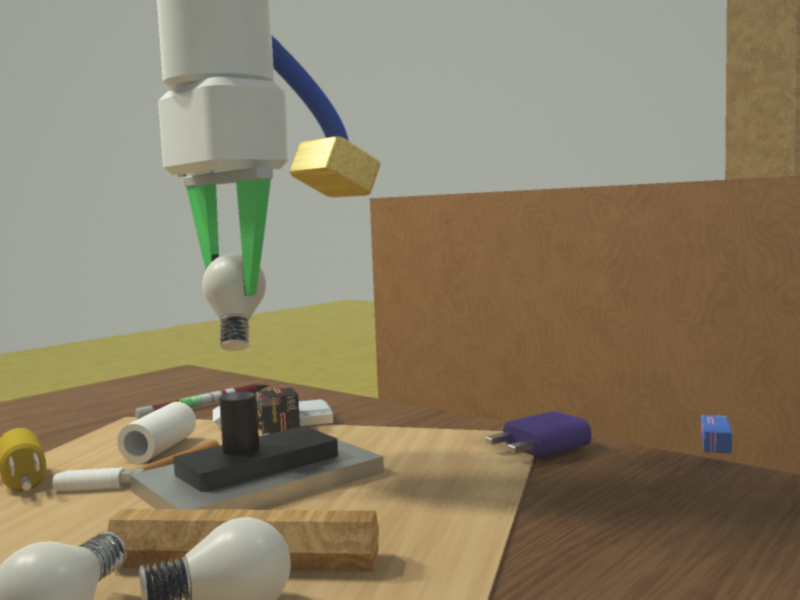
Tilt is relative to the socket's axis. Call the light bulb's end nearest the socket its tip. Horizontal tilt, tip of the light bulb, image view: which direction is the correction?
Right
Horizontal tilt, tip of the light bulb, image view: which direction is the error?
Left
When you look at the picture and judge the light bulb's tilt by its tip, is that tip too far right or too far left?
The tip is too far left.
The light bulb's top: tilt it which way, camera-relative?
Toward the camera.
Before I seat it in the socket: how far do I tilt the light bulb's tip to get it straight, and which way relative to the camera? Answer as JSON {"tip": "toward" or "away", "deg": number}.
{"tip": "away", "deg": 28.8}
